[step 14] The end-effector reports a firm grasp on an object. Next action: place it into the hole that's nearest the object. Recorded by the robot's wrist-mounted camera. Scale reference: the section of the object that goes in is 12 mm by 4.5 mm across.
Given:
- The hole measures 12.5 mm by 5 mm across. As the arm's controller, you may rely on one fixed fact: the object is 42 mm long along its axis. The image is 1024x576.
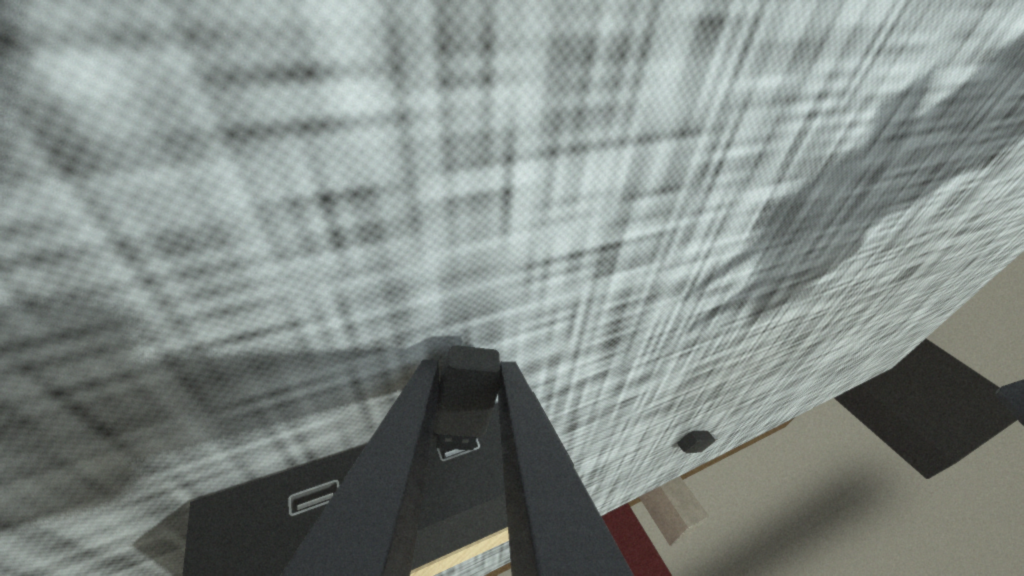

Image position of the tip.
(455, 443)
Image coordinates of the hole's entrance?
(458, 446)
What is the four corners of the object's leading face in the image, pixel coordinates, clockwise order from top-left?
(437, 435), (473, 438), (473, 451), (435, 448)
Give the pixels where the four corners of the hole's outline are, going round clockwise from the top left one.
(438, 446), (473, 434), (478, 446), (442, 459)
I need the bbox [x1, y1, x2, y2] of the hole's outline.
[438, 434, 478, 459]
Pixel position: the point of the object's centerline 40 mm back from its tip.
(473, 364)
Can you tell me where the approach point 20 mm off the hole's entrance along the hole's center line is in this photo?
(460, 413)
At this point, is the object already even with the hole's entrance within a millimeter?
No
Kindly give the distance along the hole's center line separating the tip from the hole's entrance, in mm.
4 mm
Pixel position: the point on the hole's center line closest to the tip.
(458, 440)
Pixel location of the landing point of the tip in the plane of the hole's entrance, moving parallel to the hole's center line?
(454, 449)
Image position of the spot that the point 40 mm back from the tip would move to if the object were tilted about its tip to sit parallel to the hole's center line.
(459, 366)
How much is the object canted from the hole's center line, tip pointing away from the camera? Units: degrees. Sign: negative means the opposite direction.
-1
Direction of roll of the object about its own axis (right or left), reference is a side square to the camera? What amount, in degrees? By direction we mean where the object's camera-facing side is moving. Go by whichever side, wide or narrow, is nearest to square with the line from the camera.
Right, 9 degrees
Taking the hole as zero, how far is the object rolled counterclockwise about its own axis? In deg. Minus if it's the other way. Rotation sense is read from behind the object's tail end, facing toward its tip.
-22
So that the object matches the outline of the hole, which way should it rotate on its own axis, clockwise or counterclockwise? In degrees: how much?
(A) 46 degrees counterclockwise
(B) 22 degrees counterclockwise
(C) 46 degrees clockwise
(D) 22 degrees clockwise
B
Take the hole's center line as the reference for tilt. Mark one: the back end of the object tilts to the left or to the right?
right
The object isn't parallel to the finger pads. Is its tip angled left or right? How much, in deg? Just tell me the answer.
Left, 7 degrees
